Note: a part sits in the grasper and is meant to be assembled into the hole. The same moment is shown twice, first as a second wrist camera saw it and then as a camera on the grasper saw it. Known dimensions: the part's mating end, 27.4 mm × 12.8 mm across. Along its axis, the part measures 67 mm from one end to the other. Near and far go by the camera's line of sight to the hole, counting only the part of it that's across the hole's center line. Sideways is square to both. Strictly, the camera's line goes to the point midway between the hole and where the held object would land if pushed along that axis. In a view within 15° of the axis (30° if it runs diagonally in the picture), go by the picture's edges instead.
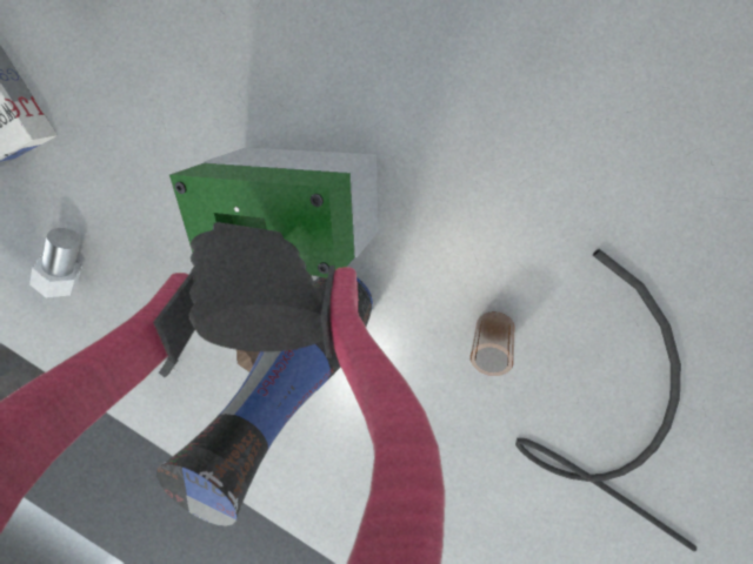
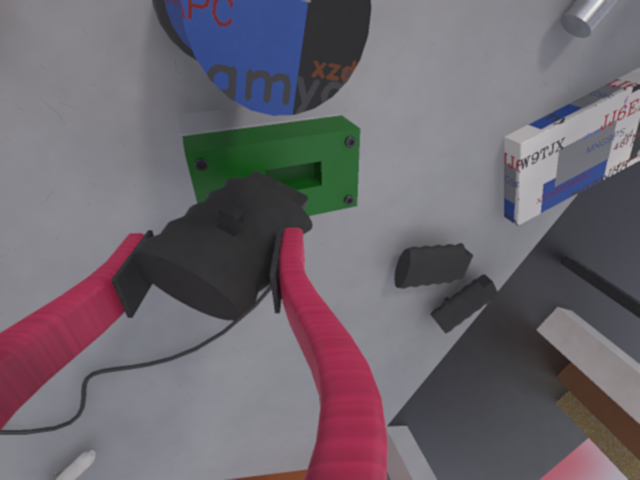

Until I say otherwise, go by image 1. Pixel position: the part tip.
(245, 239)
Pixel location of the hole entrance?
(241, 228)
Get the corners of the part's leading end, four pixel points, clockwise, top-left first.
(216, 222), (276, 231), (271, 254), (213, 247)
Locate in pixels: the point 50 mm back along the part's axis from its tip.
(261, 298)
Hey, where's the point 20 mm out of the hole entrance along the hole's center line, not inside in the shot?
(212, 246)
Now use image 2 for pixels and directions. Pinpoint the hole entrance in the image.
(294, 178)
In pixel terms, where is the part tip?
(280, 193)
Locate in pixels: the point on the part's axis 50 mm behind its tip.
(216, 255)
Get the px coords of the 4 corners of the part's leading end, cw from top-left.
(258, 171), (307, 195), (300, 215), (254, 192)
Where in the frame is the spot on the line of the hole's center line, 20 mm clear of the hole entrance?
(307, 196)
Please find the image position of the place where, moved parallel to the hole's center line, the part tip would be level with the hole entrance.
(274, 183)
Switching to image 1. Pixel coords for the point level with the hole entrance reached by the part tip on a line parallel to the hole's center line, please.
(260, 229)
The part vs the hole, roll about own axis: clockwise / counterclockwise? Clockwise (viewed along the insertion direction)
Clockwise
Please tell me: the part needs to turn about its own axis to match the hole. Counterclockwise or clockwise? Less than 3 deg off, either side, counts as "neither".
Counterclockwise
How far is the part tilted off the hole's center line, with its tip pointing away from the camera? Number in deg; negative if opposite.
36
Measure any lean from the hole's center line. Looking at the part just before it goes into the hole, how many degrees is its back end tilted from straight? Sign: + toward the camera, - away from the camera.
+36°
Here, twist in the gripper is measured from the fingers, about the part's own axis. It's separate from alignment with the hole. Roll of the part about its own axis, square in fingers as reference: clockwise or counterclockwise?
Clockwise
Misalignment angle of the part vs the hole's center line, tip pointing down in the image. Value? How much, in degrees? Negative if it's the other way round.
-21
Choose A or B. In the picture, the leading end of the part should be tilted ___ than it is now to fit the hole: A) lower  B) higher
A
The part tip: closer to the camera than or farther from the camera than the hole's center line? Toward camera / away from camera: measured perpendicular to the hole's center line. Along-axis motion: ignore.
Closer
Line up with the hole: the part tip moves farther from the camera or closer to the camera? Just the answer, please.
Farther
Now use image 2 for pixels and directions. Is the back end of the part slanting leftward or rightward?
It slants leftward.
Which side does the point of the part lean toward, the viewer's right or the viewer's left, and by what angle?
The viewer's right, 41°
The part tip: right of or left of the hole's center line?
Left
